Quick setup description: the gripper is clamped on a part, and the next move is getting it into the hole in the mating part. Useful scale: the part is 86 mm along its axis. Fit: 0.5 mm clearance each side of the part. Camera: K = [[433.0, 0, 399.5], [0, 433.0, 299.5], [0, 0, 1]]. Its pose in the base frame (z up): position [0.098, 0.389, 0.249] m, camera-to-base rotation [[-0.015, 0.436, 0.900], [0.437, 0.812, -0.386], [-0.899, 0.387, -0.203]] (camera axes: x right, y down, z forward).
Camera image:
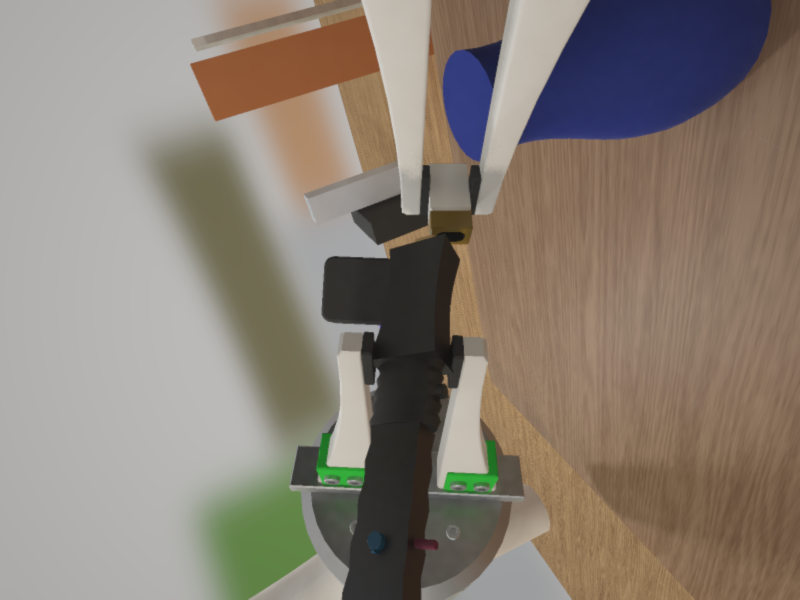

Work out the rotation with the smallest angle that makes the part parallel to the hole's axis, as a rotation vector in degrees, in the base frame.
[-7, 5, -9]
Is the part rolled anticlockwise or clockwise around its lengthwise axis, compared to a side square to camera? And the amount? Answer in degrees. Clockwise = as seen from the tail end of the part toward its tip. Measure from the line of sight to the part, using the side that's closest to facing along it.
anticlockwise, 30 degrees
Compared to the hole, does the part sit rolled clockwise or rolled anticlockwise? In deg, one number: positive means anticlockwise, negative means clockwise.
29
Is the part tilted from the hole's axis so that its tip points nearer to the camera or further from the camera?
further
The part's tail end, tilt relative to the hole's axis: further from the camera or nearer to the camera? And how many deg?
nearer, 11 degrees
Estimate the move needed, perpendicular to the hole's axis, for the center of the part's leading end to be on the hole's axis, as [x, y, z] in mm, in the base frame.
[0.4, 2.9, -6.1]
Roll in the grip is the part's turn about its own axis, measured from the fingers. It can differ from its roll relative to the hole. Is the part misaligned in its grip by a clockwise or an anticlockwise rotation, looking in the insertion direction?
Anticlockwise
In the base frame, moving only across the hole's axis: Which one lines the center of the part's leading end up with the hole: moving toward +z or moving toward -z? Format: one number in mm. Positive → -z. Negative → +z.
6.1
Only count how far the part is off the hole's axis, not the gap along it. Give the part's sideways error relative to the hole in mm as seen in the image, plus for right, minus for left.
-6.6 mm
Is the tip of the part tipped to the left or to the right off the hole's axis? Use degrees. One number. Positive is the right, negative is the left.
6
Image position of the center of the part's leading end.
(426, 241)
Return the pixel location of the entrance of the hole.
(450, 236)
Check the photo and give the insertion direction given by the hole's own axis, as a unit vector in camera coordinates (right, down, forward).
[0.00, -0.90, 0.44]
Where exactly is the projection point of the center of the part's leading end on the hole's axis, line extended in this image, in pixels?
(450, 242)
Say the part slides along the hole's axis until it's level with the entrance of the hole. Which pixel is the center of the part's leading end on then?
(426, 236)
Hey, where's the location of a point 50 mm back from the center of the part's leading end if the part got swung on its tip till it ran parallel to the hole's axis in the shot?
(432, 426)
